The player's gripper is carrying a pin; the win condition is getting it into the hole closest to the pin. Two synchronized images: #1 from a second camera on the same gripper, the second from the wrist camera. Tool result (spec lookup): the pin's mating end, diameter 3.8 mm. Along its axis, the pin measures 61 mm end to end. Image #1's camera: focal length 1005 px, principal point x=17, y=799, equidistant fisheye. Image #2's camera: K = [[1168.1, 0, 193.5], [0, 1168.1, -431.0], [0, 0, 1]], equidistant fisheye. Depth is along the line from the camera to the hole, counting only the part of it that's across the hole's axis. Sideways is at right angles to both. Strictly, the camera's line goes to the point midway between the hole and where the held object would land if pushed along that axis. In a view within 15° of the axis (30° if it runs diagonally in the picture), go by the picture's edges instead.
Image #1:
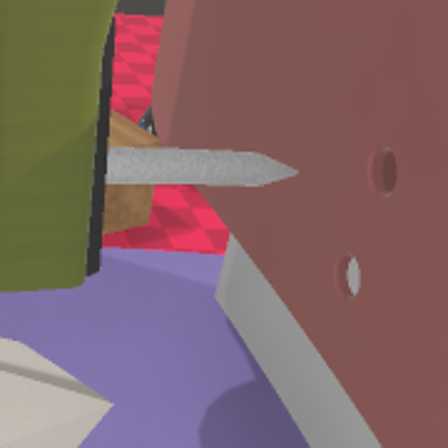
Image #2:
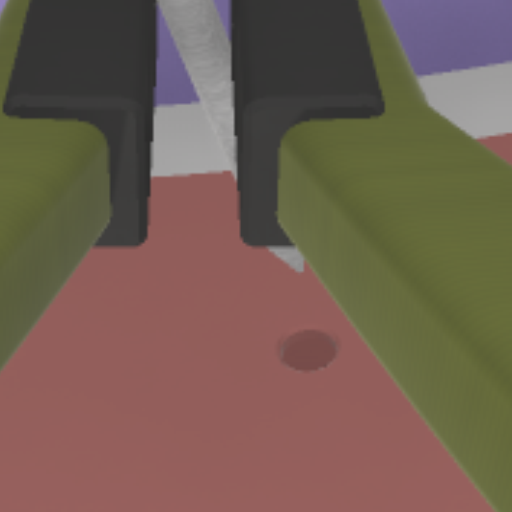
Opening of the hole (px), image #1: x=381, y=171
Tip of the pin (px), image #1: x=296, y=172
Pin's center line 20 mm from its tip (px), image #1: x=143, y=165
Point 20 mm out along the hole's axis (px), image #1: x=223, y=162
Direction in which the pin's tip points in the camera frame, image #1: [0.89, -0.29, 0.34]
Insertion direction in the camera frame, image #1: [0.97, -0.20, 0.17]
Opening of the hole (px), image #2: x=308, y=347
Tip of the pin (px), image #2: x=300, y=270
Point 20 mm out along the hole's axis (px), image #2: x=294, y=210
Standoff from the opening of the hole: 11.0 mm
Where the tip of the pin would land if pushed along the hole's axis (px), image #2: x=307, y=341
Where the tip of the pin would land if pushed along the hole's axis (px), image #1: x=379, y=177

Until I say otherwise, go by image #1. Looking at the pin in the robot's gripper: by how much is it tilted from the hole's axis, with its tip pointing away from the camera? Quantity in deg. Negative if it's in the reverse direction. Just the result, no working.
12.0

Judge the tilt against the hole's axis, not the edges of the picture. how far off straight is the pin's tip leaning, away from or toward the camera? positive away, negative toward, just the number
+12.0°
